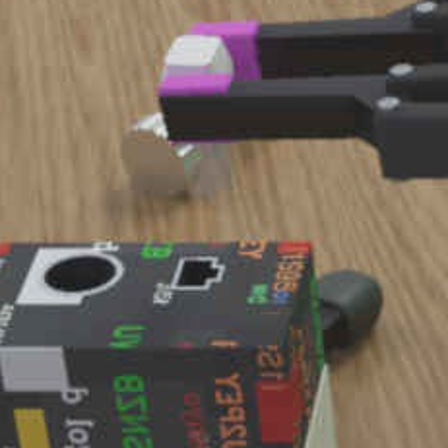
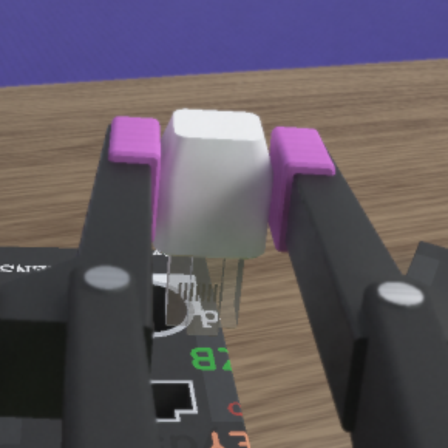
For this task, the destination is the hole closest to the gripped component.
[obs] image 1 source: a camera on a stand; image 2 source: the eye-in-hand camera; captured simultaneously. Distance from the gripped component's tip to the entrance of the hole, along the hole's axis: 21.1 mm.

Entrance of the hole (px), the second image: (157, 396)
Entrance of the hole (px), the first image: (194, 273)
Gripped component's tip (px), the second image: (200, 315)
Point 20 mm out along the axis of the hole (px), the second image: (167, 301)

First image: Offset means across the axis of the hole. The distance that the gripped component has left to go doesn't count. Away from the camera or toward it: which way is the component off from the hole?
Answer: away

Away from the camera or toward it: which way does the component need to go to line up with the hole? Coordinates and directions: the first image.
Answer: toward
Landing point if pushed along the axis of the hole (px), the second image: (188, 418)

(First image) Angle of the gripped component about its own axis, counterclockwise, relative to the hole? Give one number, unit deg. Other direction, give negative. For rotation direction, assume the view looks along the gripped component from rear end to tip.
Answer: -4

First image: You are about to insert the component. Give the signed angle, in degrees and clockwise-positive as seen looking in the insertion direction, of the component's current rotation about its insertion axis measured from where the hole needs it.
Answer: +4°
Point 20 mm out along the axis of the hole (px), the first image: (184, 199)
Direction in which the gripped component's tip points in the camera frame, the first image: [0.00, 0.83, 0.56]
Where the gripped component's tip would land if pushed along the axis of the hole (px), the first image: (221, 262)
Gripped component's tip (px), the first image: (211, 184)

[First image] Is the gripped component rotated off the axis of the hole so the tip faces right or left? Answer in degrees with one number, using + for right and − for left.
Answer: 0
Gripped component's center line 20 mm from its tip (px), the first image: (200, 107)

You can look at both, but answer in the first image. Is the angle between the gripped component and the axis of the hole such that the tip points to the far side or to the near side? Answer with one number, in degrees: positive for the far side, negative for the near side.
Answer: +1
